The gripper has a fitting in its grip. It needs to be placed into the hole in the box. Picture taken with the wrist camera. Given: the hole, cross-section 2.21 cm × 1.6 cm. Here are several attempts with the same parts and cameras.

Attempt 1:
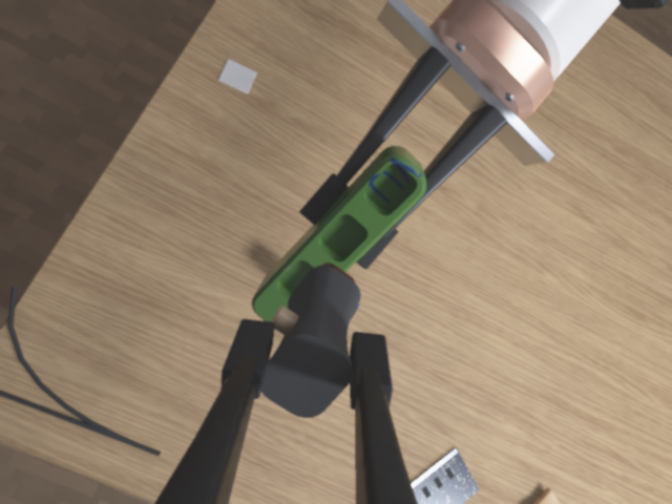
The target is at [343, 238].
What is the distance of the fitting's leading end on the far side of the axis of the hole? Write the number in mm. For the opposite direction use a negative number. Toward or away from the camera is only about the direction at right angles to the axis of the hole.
2.1

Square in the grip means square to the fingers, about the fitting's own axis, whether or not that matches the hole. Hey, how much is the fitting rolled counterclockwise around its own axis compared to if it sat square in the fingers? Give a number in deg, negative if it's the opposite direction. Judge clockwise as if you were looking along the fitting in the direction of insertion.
-29

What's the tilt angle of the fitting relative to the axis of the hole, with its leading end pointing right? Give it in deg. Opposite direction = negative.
-1
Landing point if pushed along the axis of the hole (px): [339, 242]
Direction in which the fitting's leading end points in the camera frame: [0.09, -0.37, 0.92]

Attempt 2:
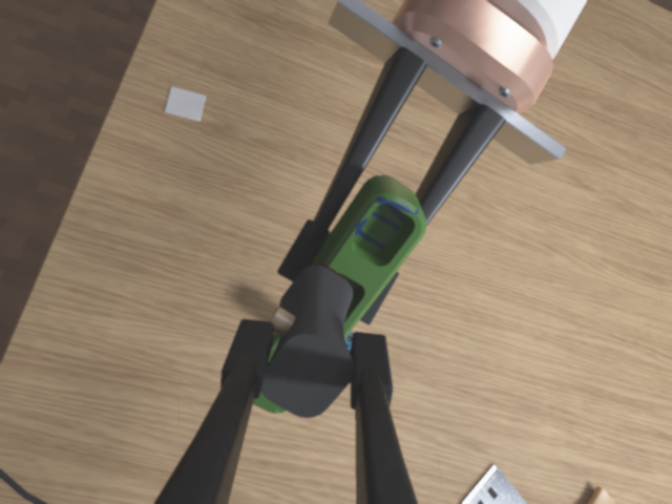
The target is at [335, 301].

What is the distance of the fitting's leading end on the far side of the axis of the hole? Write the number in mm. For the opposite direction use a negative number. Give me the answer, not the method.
-4.5

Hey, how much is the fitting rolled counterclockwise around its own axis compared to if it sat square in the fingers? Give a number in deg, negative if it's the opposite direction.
-29
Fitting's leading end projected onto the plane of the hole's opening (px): [317, 289]
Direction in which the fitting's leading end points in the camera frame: [0.02, -0.37, 0.93]

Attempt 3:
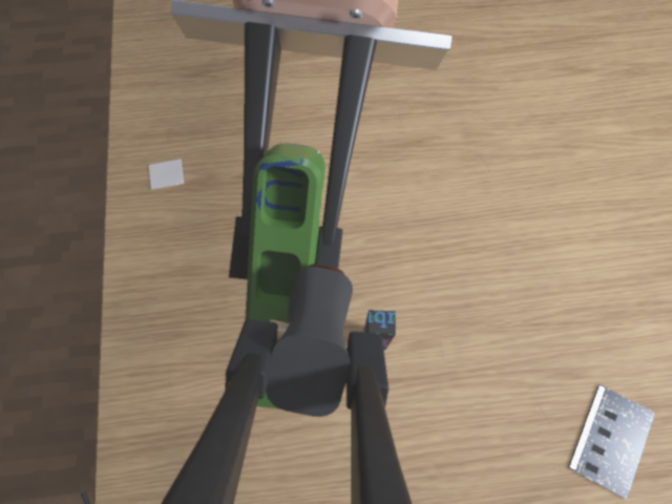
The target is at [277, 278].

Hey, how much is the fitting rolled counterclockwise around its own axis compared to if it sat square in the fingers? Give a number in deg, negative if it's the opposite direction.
-5

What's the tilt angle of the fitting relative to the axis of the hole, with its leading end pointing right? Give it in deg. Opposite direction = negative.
2
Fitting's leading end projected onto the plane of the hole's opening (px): [322, 287]
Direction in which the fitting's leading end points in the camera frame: [0.05, -0.36, 0.93]

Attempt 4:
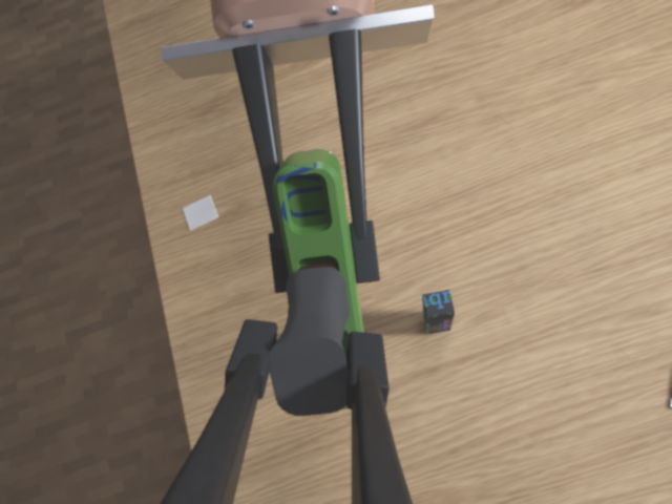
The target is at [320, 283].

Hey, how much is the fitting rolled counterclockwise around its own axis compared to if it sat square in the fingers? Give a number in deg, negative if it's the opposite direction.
15

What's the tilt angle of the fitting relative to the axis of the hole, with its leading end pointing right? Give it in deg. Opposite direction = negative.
0
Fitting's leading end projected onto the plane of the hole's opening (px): [320, 283]
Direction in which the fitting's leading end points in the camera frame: [0.02, -0.37, 0.93]

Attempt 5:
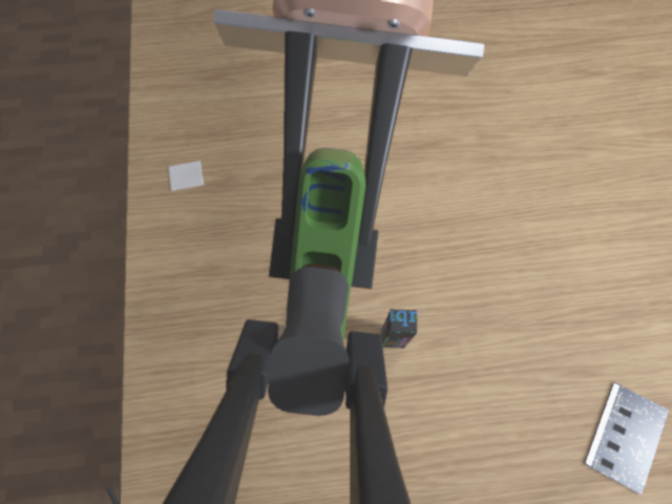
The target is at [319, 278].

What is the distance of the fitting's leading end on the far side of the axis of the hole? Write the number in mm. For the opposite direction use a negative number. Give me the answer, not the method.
0.0

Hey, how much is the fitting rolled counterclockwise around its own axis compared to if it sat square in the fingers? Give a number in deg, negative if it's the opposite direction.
0

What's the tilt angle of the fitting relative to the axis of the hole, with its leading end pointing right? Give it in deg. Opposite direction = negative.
0
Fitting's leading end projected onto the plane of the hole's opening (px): [319, 278]
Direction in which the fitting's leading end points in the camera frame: [0.02, -0.37, 0.93]

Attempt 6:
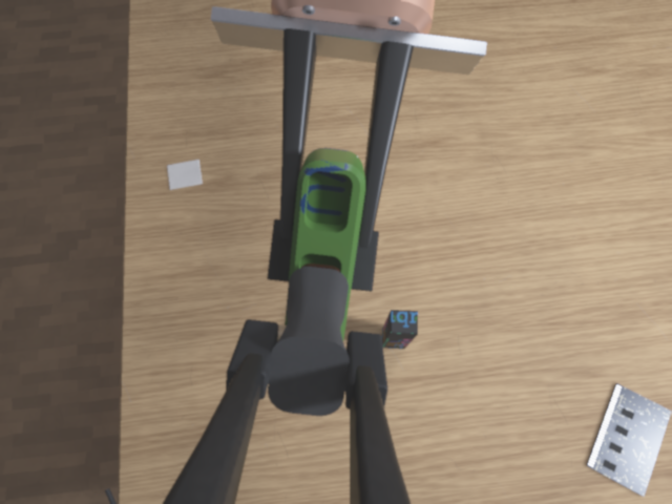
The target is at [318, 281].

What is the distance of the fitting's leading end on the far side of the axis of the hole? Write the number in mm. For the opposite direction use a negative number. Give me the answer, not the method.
0.3

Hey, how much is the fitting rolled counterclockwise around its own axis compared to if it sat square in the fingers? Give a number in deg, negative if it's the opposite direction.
0

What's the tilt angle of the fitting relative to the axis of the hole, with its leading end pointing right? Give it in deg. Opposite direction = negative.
0
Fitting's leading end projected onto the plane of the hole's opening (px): [319, 281]
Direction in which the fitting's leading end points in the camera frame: [0.02, -0.37, 0.93]

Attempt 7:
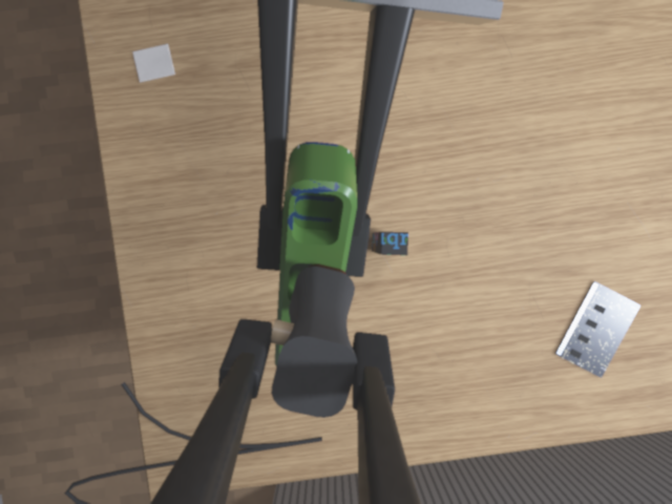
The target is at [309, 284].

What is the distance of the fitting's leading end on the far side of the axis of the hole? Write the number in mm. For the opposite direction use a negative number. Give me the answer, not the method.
-1.3

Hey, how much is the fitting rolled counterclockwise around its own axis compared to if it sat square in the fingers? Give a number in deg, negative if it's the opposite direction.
-7

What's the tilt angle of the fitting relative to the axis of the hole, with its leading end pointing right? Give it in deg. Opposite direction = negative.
2
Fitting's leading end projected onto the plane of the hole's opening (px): [322, 282]
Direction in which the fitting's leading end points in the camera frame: [0.02, -0.37, 0.93]

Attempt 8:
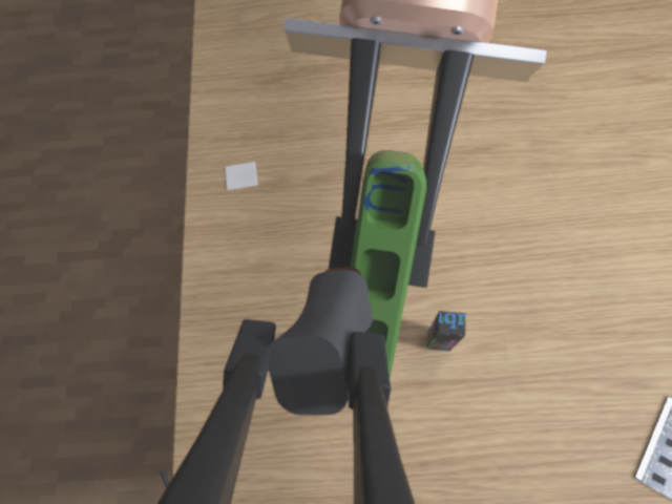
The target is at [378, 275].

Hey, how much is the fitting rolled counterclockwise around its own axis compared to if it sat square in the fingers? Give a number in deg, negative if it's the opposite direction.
17

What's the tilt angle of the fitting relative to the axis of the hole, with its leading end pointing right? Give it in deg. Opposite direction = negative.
6
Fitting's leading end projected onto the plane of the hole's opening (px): [349, 271]
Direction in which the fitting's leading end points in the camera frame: [0.21, -0.35, 0.91]
